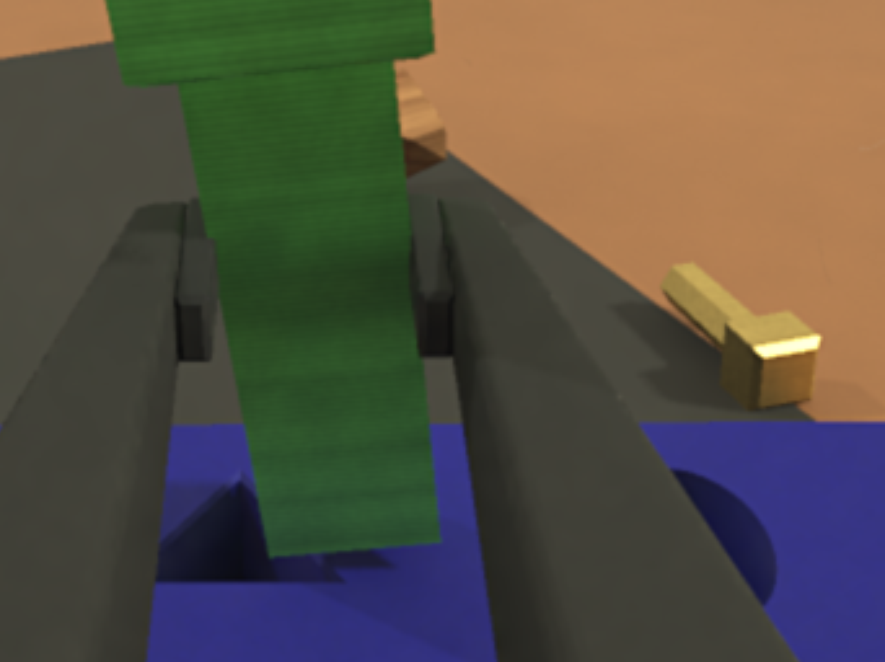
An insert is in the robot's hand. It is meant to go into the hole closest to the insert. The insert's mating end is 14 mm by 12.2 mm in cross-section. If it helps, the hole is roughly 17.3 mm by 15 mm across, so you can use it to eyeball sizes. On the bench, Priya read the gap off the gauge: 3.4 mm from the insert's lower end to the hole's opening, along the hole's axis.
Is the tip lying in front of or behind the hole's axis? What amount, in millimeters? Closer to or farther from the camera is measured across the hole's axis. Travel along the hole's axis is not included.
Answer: In front, 0.7 mm
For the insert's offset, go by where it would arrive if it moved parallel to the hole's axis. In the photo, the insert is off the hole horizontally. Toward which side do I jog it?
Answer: The left side
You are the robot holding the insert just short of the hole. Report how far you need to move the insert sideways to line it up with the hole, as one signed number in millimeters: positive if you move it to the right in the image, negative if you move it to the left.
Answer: -10.0 mm
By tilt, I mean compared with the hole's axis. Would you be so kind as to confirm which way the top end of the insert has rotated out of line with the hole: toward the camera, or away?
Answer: Toward
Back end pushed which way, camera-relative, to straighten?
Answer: Away from the camera.
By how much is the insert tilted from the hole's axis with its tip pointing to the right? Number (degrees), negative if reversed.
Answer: +6
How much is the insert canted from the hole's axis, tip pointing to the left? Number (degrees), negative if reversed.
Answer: -6
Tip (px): [352, 510]
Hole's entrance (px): [234, 542]
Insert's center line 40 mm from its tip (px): [298, 132]
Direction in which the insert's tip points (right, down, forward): [0.13, 0.79, 0.60]
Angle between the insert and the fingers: 75°
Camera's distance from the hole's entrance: 14.5 cm
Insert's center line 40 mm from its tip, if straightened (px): [348, 59]
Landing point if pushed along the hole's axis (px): [353, 544]
